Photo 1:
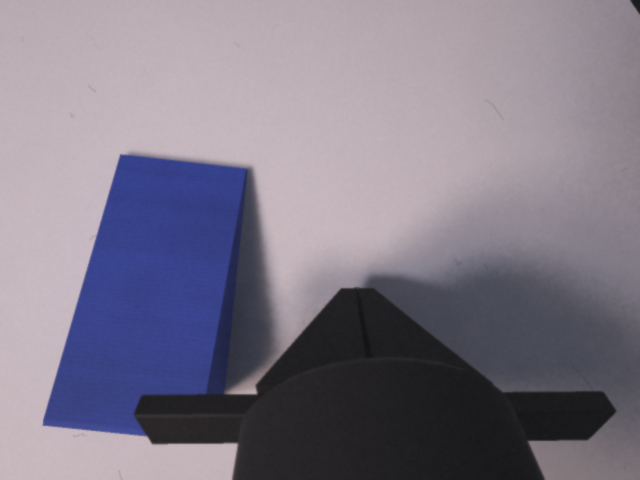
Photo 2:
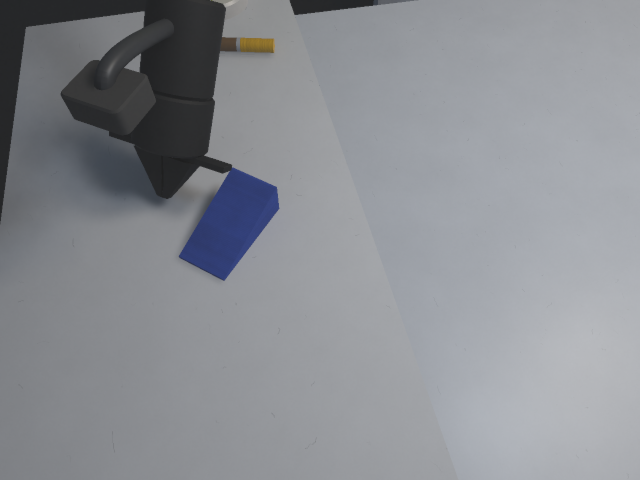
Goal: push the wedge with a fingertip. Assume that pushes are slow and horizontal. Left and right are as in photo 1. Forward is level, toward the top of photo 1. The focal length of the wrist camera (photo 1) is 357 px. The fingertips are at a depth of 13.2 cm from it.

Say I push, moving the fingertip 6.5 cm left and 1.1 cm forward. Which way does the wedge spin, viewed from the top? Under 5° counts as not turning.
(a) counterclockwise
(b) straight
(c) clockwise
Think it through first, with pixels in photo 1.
The push goes from [356, 293] to [179, 263].
In photo 1, it goes mostly left.
The center of mass is at [159, 314].
The push's line passes above the center of mass.
Pushing left, above the center of mass, turns it counterclockwise.
Answer: a

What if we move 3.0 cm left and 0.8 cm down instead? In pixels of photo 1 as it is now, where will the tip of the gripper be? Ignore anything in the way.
[277, 289]

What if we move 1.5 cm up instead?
[361, 301]
